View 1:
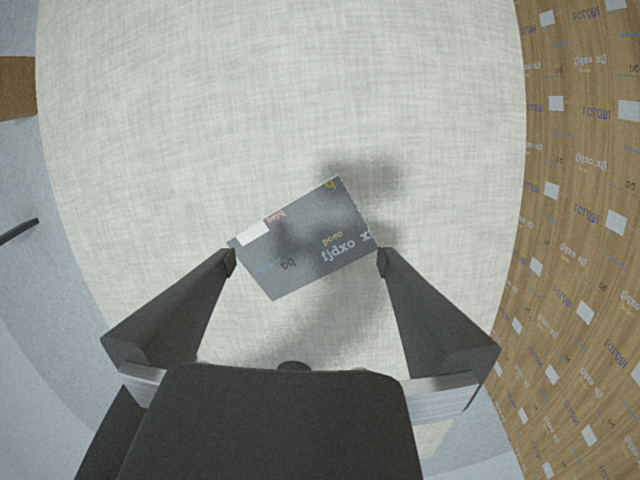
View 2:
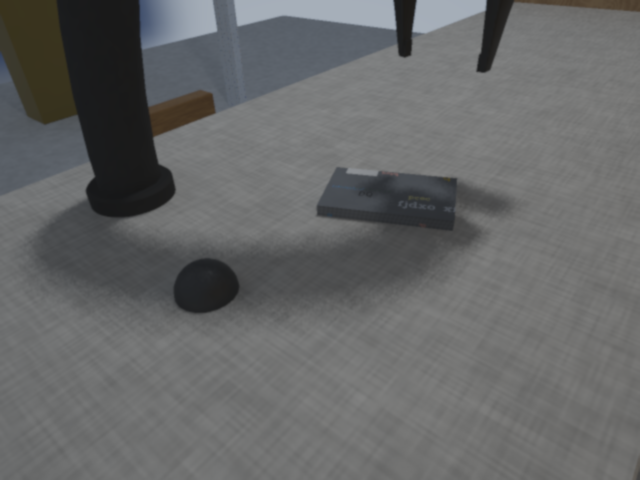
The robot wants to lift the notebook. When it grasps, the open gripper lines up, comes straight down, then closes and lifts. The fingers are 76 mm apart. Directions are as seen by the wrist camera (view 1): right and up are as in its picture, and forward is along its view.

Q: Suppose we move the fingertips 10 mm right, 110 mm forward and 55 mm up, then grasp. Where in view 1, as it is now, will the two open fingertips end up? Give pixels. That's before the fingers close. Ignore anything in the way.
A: (282, 190) and (362, 190)

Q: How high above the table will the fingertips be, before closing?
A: 8 mm

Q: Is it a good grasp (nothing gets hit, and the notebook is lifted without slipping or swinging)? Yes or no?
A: No
